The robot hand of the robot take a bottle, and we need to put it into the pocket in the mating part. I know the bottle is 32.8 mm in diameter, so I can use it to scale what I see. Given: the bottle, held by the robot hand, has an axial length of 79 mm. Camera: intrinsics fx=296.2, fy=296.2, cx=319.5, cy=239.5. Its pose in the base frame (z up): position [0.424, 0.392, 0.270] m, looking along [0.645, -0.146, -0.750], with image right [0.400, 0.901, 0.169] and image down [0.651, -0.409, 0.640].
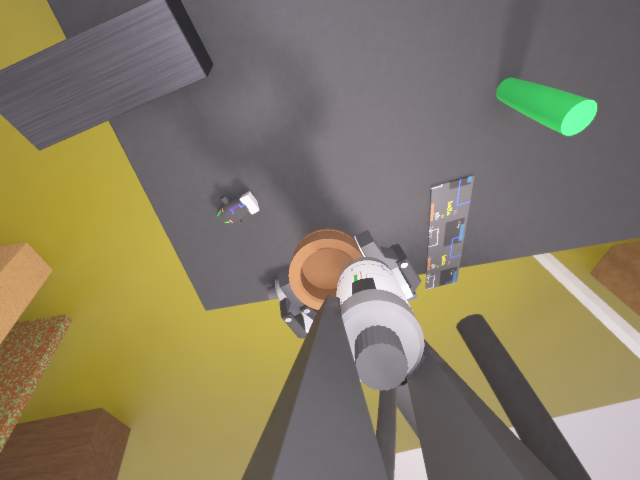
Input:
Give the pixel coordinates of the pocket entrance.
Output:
[328, 276]
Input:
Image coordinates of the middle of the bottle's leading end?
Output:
[366, 283]
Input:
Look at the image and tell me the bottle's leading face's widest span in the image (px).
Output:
51
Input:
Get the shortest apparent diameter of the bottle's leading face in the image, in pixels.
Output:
47
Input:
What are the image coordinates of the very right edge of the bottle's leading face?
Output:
[391, 280]
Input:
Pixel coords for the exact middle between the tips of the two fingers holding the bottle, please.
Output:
[369, 325]
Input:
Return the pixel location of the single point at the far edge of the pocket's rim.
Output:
[332, 301]
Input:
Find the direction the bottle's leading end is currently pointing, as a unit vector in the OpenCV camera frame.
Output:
[0.09, -0.18, 0.98]
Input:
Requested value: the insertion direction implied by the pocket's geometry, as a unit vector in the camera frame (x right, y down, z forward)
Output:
[0.02, -0.30, 0.95]
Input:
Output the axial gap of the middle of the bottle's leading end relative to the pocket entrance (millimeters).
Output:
9
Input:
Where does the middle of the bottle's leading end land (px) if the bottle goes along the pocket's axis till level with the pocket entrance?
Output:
[364, 277]
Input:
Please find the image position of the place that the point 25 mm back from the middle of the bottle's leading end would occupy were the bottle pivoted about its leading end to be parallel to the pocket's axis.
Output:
[373, 306]
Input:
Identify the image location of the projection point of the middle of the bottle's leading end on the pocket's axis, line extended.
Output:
[328, 282]
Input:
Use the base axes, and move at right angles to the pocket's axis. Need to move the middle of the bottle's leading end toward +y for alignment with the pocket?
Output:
No
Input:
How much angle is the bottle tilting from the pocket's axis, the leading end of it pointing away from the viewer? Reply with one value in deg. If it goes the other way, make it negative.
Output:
+8
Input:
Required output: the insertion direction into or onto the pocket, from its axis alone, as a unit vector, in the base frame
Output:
[0.42, 0.00, -0.91]
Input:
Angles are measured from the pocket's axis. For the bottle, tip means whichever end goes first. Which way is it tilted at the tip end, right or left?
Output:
right
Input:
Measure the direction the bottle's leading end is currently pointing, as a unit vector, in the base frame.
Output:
[0.55, 0.02, -0.84]
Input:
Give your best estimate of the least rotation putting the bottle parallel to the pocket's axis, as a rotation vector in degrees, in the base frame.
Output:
[-1, 8, 0]
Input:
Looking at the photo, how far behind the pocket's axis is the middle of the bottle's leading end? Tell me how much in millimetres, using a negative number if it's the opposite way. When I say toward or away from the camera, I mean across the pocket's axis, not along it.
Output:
+4
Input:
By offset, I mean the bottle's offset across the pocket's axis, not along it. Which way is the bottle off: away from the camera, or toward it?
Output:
away
